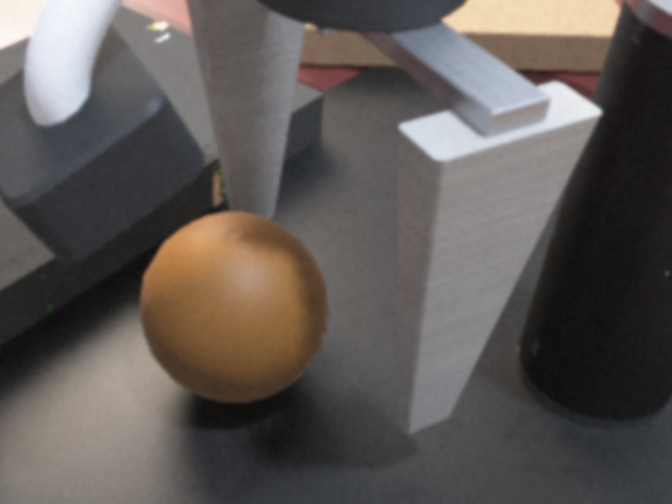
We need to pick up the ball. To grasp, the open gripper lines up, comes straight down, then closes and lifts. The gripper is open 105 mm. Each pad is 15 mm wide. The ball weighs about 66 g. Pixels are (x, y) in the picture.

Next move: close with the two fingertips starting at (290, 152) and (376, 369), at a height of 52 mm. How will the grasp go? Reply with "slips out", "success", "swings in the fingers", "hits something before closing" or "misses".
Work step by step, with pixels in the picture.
Way in: clear.
Between the pads: nothing. They close 1 mm short of it.
Answer: misses
